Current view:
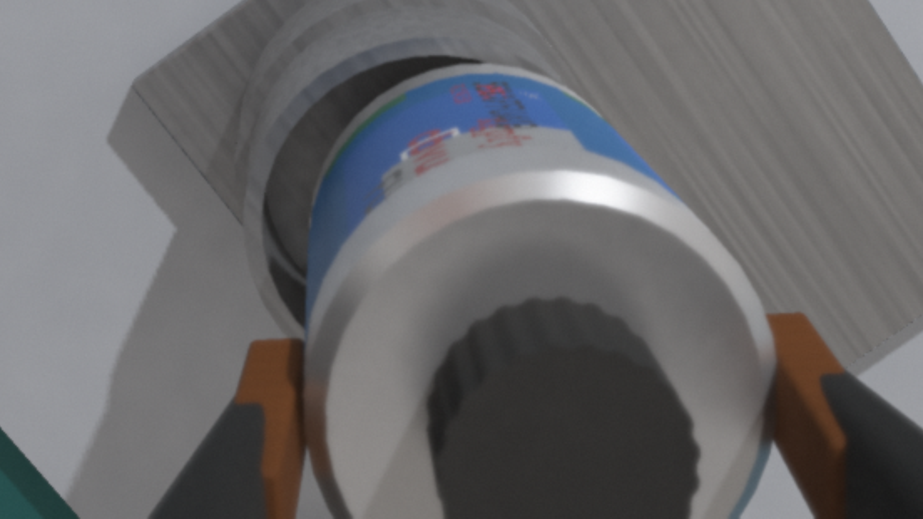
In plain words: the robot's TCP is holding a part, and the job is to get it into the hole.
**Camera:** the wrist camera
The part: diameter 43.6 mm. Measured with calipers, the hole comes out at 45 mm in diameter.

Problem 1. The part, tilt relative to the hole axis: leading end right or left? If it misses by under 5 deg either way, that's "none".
none
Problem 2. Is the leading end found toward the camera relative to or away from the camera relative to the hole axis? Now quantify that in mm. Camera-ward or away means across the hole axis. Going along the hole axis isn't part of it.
1.8 mm away
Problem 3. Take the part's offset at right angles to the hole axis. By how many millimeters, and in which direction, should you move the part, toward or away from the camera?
1.8 mm toward the camera
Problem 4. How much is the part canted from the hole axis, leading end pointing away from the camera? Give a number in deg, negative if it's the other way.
3
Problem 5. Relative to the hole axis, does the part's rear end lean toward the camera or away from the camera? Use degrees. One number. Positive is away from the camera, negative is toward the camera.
-3
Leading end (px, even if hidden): (475, 224)
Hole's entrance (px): (432, 221)
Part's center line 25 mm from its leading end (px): (498, 284)
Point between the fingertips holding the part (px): (529, 370)
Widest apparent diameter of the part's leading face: 300 px
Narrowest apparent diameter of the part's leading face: 288 px
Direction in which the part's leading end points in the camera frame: [-0.06, -0.15, 0.99]
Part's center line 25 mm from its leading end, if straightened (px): (502, 295)
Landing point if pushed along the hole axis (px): (474, 221)
